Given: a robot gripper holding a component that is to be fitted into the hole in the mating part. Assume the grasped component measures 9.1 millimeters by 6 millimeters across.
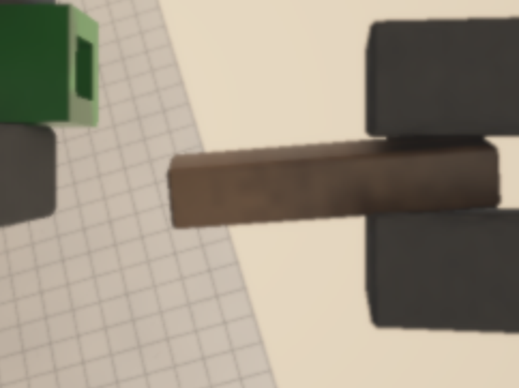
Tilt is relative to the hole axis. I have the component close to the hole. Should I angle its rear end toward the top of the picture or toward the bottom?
Bottom
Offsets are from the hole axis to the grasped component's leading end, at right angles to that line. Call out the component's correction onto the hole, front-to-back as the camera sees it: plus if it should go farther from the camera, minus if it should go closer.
+2.8 mm
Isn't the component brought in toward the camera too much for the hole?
Yes
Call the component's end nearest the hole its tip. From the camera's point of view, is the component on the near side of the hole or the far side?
The near side.
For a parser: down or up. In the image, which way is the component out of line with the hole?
down
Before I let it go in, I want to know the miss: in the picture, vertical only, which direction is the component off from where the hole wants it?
Down
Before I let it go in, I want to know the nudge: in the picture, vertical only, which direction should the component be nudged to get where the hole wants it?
Up
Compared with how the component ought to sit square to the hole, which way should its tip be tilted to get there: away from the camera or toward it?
Away from the camera
